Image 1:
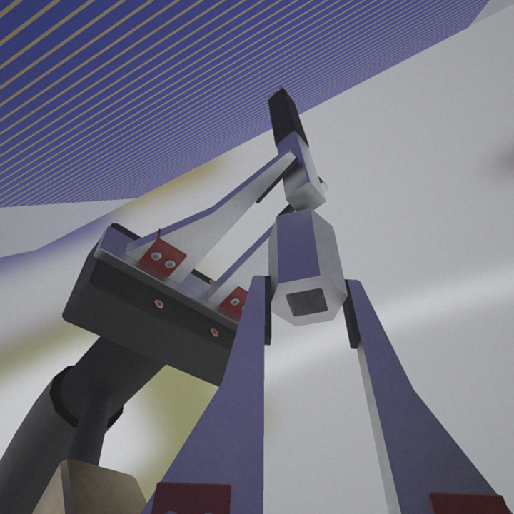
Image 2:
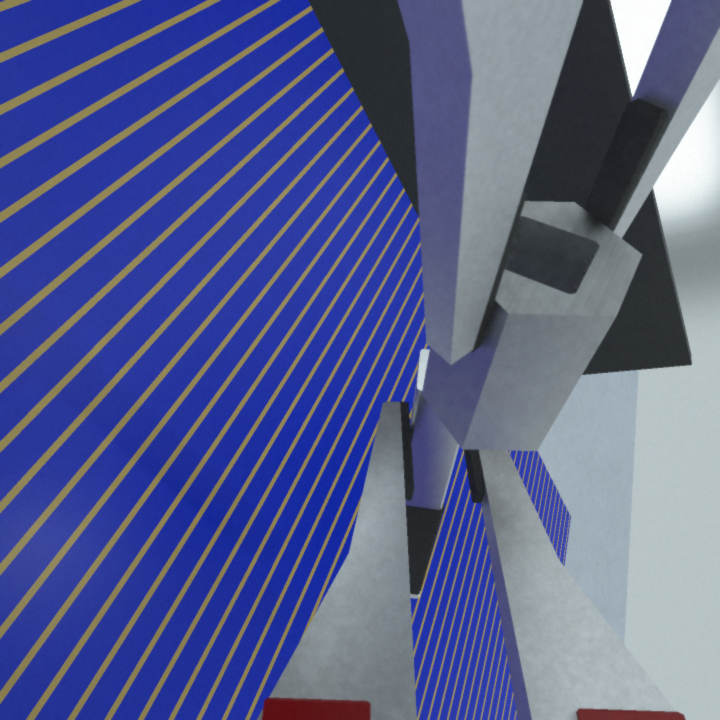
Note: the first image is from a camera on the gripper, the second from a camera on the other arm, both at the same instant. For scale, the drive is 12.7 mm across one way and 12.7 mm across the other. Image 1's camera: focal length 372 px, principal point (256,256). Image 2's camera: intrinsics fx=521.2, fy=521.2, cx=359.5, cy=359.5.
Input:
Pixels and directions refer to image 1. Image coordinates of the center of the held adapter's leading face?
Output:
(300,234)
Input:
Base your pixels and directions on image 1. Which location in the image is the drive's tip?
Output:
(306,200)
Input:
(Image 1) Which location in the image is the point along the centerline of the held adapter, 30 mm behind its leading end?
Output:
(305,284)
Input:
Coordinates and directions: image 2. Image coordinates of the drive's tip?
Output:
(446,371)
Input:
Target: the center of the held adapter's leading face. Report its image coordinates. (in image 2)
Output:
(490,396)
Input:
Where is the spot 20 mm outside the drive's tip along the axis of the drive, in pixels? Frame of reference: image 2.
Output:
(459,307)
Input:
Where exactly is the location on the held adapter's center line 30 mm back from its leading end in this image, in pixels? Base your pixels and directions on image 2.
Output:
(529,294)
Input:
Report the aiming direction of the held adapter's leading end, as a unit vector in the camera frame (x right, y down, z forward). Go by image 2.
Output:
[-0.01, 0.61, 0.79]
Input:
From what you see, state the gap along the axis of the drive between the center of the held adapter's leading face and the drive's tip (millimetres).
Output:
5.7 mm
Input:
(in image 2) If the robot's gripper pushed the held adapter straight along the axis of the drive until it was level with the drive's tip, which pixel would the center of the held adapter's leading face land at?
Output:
(485,412)
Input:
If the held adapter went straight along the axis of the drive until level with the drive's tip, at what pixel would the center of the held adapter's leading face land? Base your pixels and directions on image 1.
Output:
(298,226)
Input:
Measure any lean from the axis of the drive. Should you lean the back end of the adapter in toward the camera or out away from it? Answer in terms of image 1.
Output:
toward
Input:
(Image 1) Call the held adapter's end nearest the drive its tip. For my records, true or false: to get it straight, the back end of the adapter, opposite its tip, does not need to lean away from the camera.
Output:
True
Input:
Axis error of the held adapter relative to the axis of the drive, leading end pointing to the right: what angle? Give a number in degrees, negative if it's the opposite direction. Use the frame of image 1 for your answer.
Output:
4
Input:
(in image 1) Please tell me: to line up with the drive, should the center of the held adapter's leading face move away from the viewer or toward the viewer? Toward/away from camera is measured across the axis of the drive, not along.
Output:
Toward
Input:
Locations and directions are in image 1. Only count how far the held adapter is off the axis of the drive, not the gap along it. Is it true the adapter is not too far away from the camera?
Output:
No
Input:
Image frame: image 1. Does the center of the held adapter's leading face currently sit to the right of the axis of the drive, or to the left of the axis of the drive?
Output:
Left
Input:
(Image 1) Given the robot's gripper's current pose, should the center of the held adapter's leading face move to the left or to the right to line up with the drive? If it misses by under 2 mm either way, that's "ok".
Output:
Right
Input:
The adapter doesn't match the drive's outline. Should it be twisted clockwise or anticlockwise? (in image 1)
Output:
anticlockwise
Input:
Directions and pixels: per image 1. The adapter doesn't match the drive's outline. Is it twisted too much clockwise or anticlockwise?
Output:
clockwise
